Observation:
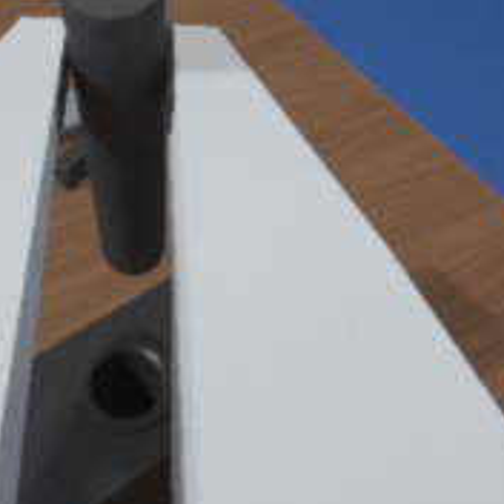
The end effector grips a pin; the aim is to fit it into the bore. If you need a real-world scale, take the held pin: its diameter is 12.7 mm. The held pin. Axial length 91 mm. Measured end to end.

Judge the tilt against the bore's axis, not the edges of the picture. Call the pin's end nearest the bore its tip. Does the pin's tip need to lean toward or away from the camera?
It needs to lean toward the camera.

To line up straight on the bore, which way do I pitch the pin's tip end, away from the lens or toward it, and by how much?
Toward the lens, 21.5°

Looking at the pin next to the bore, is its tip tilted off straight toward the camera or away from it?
Its tip is tilted off away from the camera.

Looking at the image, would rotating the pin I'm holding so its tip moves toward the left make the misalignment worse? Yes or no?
No
